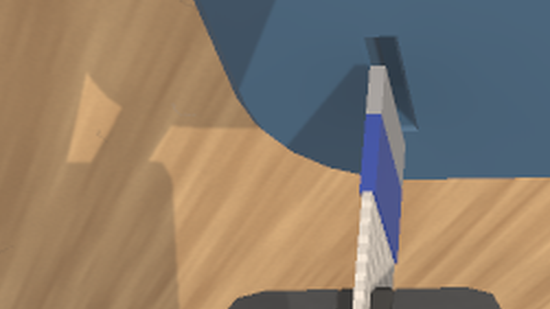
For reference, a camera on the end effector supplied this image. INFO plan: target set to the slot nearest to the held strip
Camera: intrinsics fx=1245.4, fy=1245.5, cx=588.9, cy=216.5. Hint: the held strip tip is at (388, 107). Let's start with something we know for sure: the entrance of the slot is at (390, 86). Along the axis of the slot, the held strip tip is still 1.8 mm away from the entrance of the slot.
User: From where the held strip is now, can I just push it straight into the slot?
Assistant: Yes. It's lined up and straight, so guide it straight in.
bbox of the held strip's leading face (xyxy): [370, 65, 405, 145]
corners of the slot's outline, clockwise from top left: (363, 39), (393, 39), (414, 128), (387, 129)
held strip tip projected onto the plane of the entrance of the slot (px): (390, 86)
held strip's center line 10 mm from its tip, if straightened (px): (379, 229)
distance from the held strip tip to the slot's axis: 0.0 mm
